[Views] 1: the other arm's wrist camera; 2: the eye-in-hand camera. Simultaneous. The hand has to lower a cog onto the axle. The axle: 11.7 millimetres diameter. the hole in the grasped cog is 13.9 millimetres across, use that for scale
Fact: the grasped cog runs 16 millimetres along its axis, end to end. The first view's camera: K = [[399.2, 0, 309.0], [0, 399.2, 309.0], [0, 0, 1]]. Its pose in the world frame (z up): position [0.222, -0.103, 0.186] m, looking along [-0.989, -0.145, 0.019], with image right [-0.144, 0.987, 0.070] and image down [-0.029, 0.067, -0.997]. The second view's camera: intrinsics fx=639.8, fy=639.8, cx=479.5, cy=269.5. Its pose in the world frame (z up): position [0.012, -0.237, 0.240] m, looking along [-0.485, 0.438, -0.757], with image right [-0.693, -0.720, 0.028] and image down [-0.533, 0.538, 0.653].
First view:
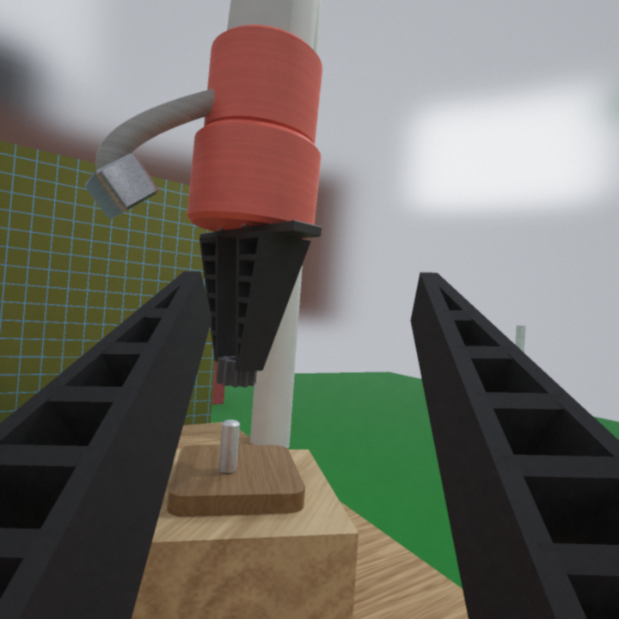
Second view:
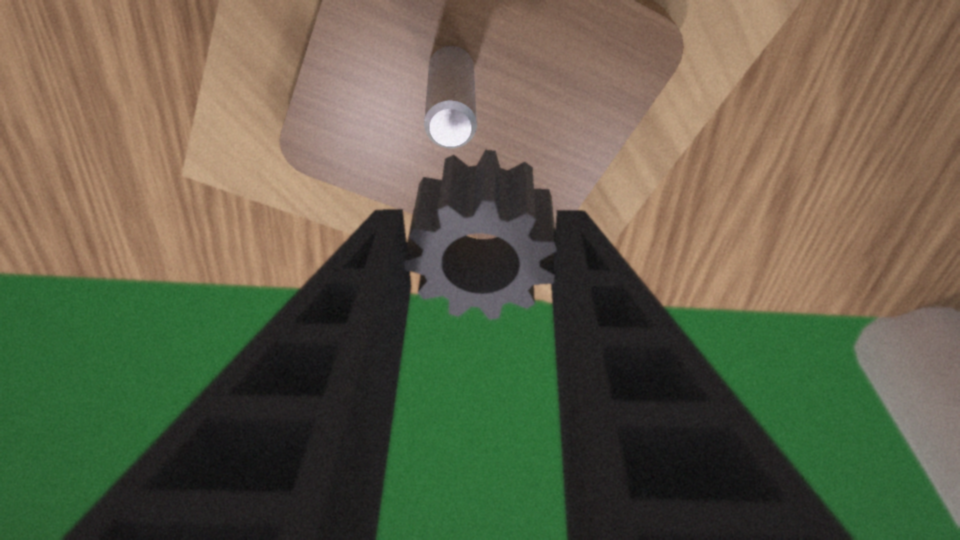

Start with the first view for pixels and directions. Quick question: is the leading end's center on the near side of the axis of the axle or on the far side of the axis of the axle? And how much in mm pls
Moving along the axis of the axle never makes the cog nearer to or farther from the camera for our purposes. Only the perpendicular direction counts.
7.9 mm to the far side
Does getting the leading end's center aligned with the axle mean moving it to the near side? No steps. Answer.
Yes
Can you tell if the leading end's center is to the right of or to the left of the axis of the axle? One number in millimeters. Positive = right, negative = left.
1.3
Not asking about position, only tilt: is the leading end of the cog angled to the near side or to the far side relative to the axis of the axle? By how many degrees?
3° to the far side
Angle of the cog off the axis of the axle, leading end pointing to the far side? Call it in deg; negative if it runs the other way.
3
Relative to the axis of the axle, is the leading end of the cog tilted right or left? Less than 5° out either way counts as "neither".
neither
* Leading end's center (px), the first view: [235, 382]
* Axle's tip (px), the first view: [231, 421]
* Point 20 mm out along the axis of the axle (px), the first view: [233, 391]
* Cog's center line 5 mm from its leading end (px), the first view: [236, 375]
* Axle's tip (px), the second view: [450, 127]
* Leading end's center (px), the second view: [483, 210]
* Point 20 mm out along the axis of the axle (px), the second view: [449, 177]
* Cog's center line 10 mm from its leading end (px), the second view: [481, 242]
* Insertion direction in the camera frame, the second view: [-0.03, -0.65, 0.76]
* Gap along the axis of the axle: 24.6 mm
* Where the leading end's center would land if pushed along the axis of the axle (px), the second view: [479, 147]
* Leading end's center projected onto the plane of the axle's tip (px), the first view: [233, 418]
